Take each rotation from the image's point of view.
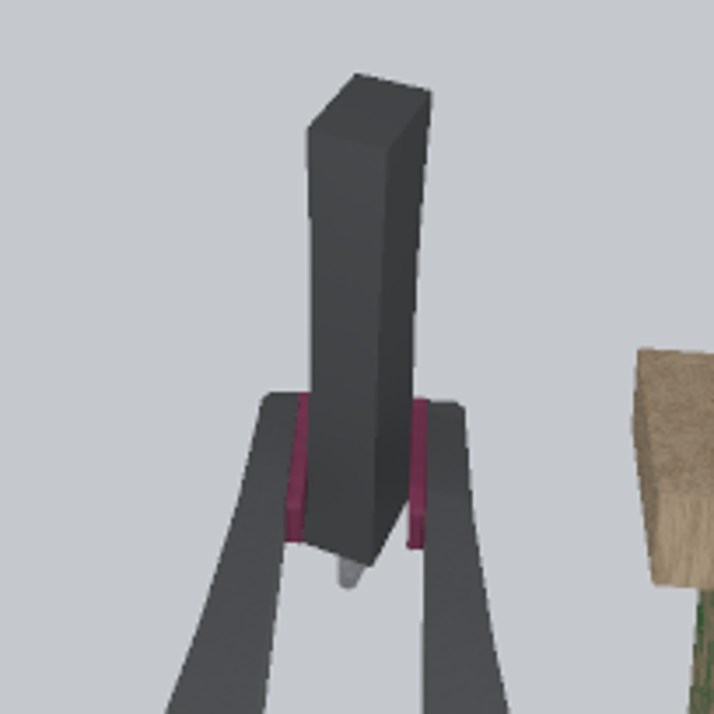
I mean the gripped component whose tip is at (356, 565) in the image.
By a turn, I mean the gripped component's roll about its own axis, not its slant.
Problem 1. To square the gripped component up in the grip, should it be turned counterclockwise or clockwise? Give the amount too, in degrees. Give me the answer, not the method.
20° counterclockwise
